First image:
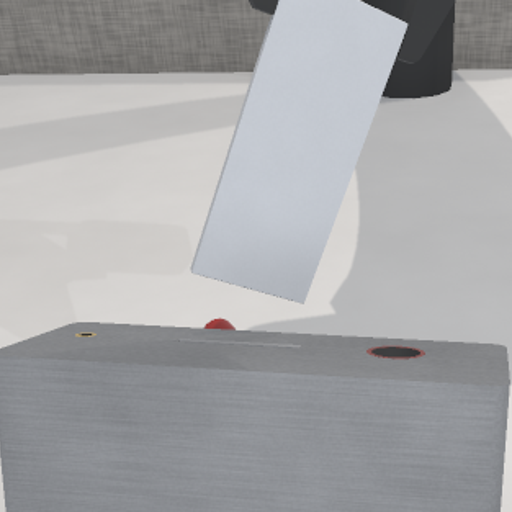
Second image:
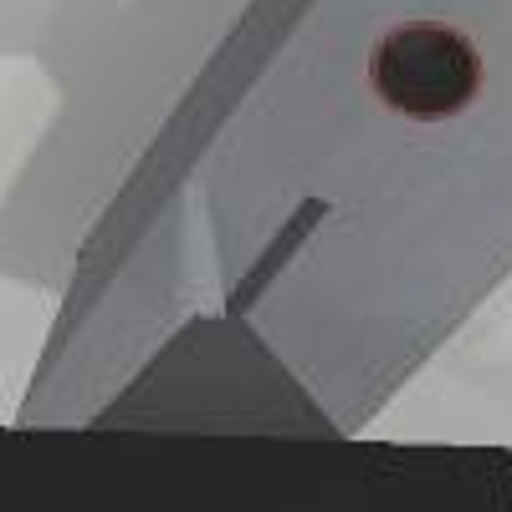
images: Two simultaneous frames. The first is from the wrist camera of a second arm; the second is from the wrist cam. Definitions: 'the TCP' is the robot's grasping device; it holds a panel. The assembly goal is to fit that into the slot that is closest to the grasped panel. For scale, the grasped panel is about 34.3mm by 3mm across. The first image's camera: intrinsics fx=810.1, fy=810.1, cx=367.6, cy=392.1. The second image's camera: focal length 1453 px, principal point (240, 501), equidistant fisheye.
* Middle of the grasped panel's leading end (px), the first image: (248, 287)
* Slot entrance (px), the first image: (236, 343)
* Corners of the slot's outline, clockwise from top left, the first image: (175, 341), (179, 338), (298, 345), (295, 348)
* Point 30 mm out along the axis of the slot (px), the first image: (234, 234)
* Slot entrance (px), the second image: (259, 277)
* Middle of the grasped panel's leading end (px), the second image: (190, 296)
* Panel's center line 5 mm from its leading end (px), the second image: (191, 307)
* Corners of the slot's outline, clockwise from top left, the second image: (309, 196), (329, 208), (212, 352), (194, 341)
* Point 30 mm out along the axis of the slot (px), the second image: (230, 397)
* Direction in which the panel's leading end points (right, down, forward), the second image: [-0.07, -0.46, 0.89]
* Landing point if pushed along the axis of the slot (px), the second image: (206, 243)
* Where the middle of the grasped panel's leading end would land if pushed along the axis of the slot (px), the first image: (249, 336)
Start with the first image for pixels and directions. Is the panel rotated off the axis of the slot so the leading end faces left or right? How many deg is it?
Left, 19°
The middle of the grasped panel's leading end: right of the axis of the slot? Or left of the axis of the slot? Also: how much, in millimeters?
Right, 3.6 mm
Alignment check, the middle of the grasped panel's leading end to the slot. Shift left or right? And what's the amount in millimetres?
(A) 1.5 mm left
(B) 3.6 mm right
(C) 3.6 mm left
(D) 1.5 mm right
C
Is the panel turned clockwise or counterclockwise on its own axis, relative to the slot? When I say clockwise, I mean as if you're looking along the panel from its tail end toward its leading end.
Counterclockwise
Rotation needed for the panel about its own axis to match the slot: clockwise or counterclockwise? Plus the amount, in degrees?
Clockwise, 30°
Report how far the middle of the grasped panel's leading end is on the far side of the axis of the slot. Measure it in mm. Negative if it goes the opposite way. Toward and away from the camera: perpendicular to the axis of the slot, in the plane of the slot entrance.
9.5
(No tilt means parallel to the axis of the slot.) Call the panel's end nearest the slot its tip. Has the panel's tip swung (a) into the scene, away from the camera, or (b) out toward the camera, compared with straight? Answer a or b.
a
